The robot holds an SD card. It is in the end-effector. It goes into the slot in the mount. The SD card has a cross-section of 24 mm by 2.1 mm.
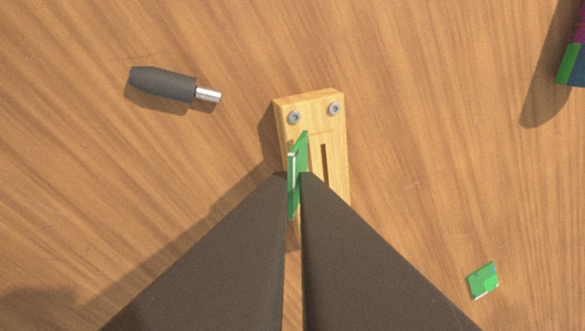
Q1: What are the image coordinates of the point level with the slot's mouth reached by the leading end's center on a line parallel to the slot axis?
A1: (301, 152)

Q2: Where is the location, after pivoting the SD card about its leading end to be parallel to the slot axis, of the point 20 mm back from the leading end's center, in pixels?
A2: (321, 176)

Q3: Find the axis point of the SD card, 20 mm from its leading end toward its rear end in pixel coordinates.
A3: (296, 174)

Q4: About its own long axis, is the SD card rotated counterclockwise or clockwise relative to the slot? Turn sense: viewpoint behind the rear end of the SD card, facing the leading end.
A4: clockwise

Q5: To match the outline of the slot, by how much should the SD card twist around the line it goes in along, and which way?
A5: Anticlockwise, 9°.

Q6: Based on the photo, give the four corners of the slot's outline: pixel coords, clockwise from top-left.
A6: (320, 144), (325, 143), (329, 189), (325, 190)

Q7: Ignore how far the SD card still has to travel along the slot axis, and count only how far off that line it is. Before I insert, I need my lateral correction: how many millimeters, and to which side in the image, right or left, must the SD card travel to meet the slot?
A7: 11.5 mm, right

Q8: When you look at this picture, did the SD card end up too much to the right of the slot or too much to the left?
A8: left

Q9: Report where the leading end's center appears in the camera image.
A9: (305, 156)

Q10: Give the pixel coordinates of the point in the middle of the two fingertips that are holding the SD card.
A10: (293, 176)

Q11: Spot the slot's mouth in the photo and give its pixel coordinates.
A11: (325, 167)

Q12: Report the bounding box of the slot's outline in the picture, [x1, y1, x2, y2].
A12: [320, 143, 329, 190]

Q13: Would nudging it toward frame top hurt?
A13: Yes
